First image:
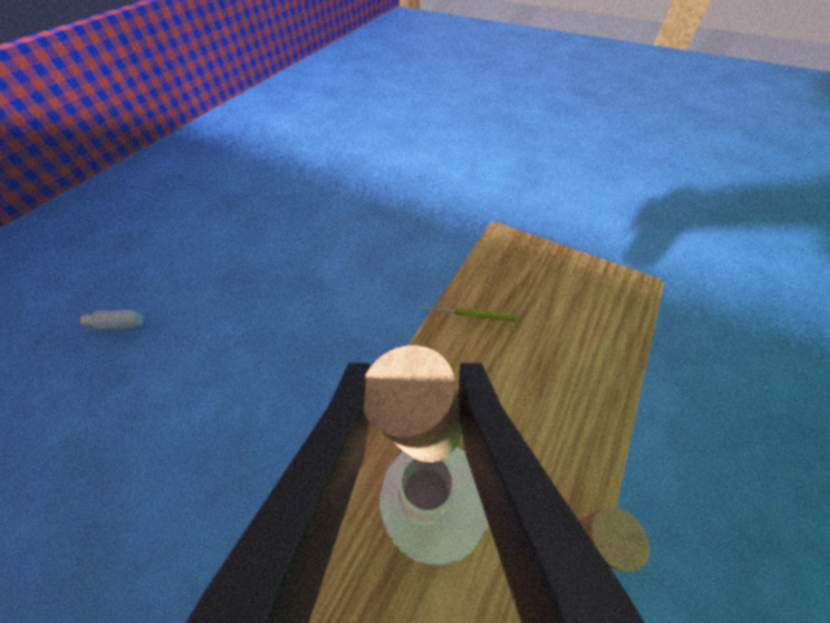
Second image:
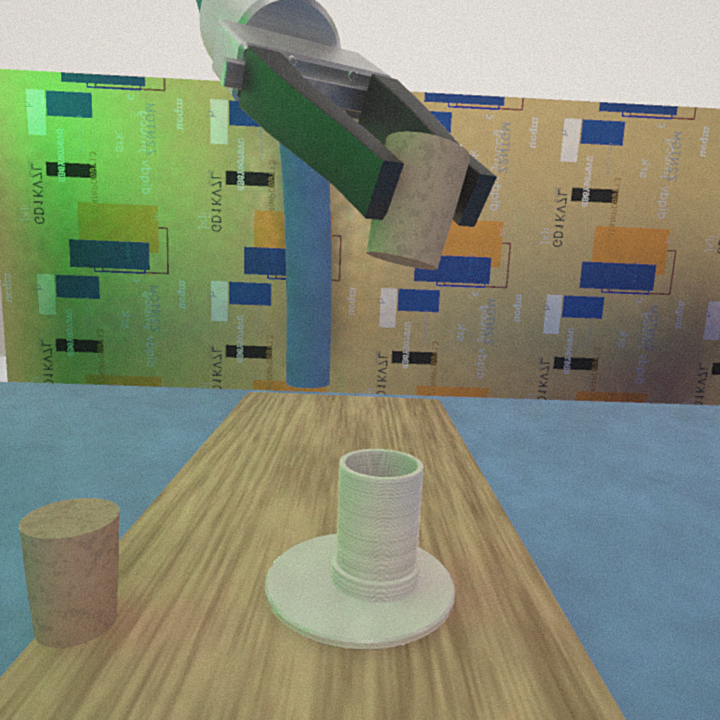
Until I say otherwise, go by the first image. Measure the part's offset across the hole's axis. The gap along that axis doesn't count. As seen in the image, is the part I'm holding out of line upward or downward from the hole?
upward

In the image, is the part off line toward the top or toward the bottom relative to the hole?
Toward the top

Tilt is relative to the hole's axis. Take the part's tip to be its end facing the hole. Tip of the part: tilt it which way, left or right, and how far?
12° to the left

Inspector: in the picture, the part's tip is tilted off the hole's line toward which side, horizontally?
Right
